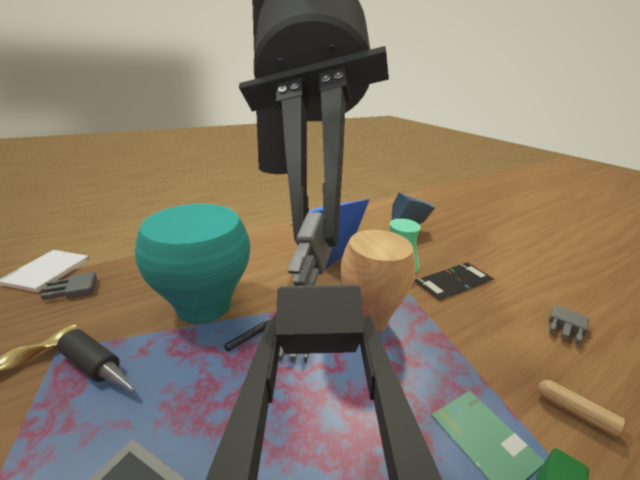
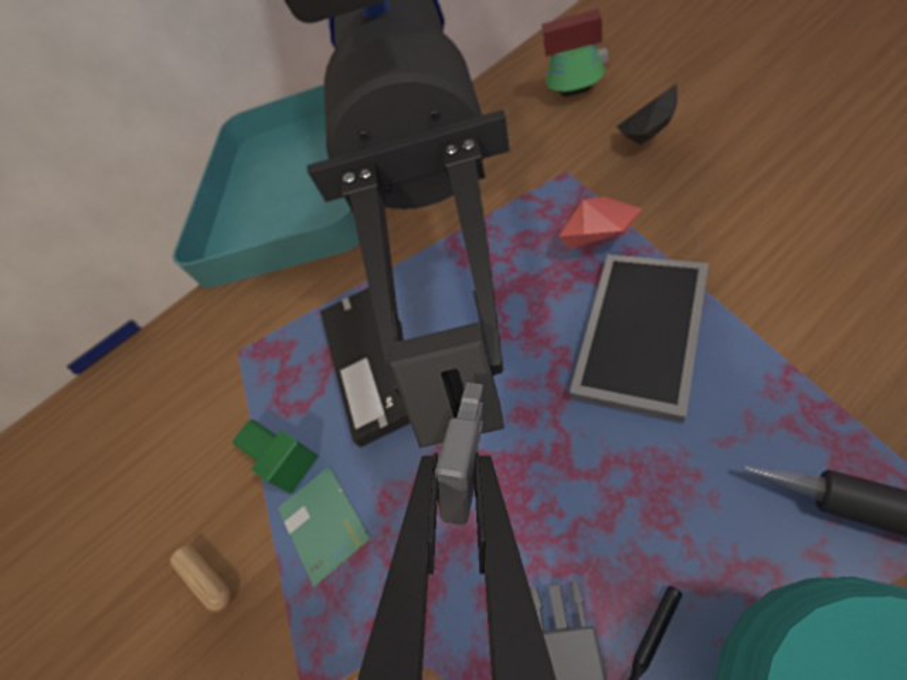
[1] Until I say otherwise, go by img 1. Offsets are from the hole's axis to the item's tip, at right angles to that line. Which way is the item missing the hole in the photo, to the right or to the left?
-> It's missing it to the left.

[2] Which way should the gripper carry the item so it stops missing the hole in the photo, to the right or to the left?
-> It should carry it to the right.

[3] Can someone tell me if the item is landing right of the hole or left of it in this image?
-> It's landing left of it.

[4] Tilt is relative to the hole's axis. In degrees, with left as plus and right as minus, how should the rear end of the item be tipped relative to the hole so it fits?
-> +17°

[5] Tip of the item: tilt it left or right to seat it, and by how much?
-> Right by 17°

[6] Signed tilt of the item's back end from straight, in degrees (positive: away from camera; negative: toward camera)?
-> +13°

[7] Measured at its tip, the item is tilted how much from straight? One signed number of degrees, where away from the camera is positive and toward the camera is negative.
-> -13°

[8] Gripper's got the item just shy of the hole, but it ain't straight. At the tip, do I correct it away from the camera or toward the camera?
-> Away
